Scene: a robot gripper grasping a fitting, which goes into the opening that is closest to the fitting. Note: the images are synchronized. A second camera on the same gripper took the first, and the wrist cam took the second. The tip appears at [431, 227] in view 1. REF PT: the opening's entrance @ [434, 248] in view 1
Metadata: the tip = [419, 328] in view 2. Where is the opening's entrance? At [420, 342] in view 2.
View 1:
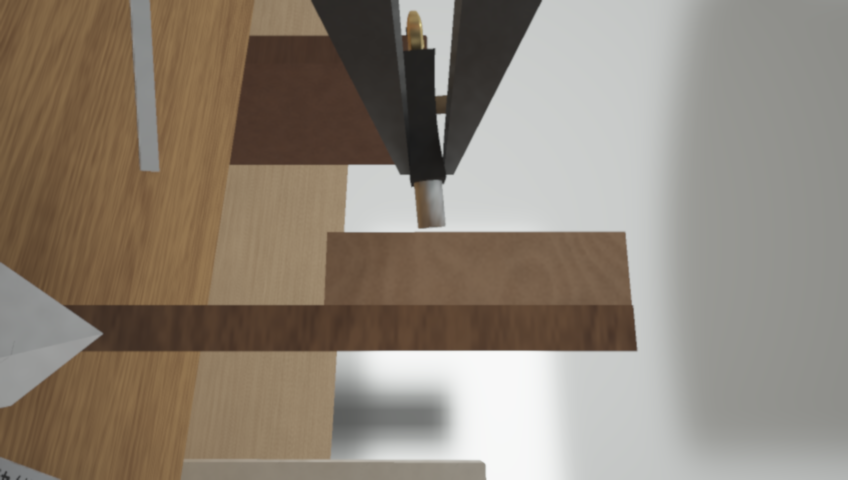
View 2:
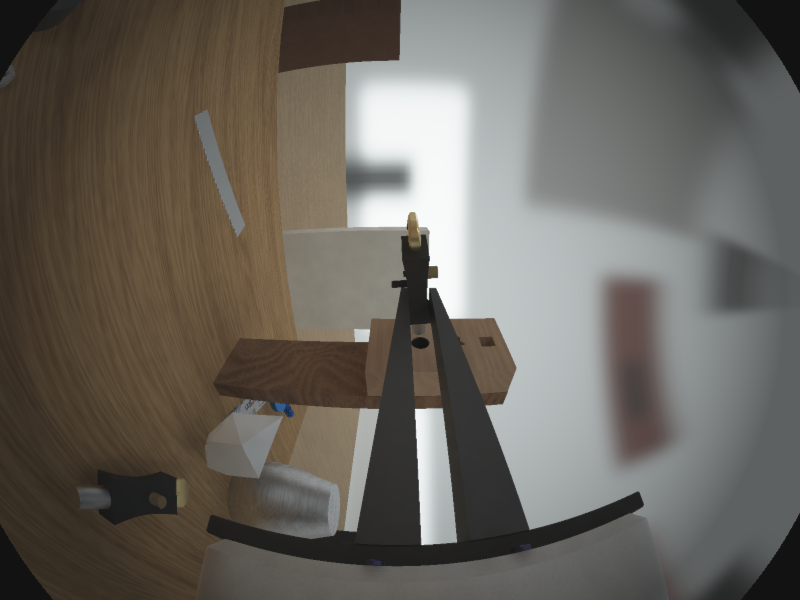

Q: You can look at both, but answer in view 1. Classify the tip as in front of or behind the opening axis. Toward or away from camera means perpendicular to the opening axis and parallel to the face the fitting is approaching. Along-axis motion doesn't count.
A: behind

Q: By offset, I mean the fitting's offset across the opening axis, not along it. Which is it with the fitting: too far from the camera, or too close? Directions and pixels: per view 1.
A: Too far from the camera, 3.6 mm.
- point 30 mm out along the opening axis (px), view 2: [422, 302]
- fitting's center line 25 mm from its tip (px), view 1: [425, 158]
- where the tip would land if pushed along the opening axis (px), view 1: [432, 250]

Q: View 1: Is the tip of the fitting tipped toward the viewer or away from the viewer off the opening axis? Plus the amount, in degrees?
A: 12° away

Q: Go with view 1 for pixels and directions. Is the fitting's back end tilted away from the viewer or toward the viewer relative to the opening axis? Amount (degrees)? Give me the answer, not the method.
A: 12° toward
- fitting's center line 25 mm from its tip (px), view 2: [417, 299]
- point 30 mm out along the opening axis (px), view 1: [434, 166]
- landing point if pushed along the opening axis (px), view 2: [418, 339]

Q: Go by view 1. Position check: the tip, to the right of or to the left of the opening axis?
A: left

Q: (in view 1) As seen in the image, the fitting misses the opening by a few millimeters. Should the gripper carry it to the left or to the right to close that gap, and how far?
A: To the right, 1.0 mm

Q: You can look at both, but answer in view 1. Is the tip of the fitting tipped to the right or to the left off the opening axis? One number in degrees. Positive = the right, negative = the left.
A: 5

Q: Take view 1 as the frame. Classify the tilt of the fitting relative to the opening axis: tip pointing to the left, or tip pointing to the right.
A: right
